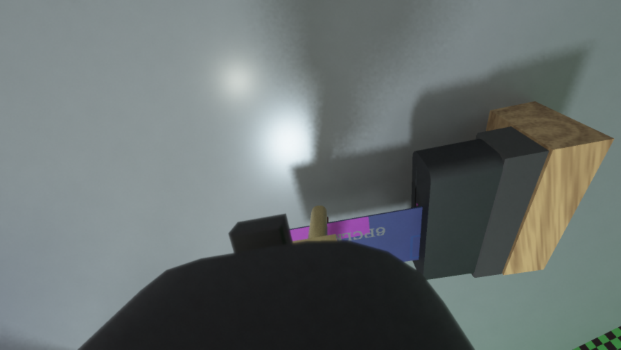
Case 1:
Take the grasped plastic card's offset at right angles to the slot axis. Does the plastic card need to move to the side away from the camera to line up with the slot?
No
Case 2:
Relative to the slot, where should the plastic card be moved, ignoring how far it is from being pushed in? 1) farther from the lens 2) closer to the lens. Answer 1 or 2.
2
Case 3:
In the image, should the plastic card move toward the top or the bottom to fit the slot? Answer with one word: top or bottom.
top
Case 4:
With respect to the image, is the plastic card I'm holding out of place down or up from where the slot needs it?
down
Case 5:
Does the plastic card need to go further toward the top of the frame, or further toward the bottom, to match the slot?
Further toward the top
